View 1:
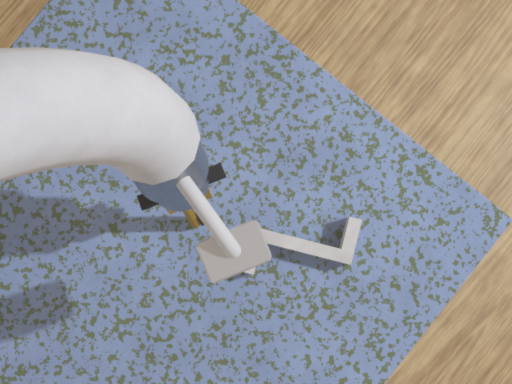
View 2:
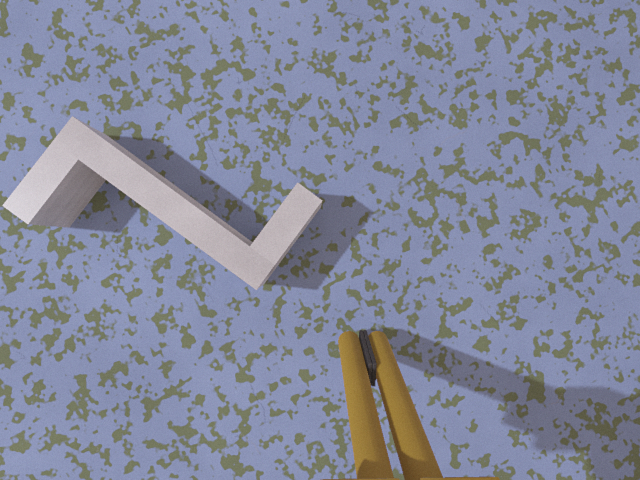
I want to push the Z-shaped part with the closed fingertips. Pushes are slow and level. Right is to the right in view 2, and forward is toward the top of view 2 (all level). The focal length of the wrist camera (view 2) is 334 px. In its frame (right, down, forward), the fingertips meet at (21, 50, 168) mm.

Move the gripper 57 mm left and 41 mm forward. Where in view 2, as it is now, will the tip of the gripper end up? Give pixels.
(249, 258)

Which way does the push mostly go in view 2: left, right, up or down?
left

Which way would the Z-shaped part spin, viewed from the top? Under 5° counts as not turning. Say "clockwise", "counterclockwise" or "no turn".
no turn
